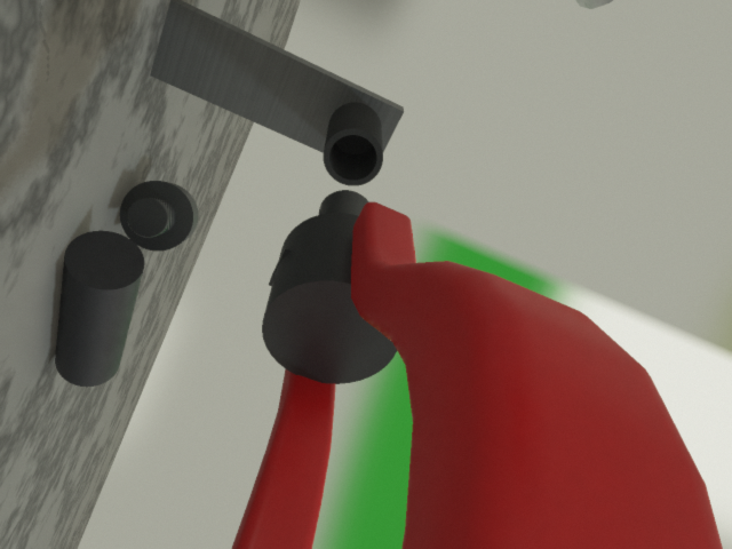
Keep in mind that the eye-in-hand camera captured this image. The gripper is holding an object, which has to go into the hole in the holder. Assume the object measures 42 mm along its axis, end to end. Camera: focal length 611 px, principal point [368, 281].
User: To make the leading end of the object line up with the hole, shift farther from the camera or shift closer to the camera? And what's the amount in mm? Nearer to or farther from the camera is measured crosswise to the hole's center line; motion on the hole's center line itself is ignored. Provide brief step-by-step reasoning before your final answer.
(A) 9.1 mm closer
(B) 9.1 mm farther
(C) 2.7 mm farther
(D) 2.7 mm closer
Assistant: Tip at [346, 212], hole at [353, 158]
Gap along the axis ≈ 28.6 mm
Pushed straight in, it lands at [349, 167]
Its miss has a component of 9.4 px farther from the camera
Scale that way ≈ 3.54 px/mm
Offset = 9.4 / 3.54 = 2.7 mm
Answer: D

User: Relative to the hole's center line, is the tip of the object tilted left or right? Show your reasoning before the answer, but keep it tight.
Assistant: Tip at [346, 212]
30 mm back along its center line: [336, 293]
If it were straight, that would be at [341, 280]
The difference has a component of 4.3 px left
At about 5.28 px/mm, that's 4.3 / 5.28 = 0.8 mm
Its rear end leans asin(0.8 / 30) = 2° that way, so its tip points right
Answer: Right

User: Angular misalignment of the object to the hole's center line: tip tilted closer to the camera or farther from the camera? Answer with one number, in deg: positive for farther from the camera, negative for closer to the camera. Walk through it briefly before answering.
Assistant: If it were straight, the object would be seen about 25° from end-on
It's seen about 31° from end-on
Its rear end leans 31 - 25 = 6° farther from the camera, so its tip points closer to the camera
Answer: -6
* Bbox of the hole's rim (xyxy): [329, 134, 376, 180]
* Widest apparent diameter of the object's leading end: 51 px
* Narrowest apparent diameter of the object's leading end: 44 px
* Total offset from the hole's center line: 2.8 mm
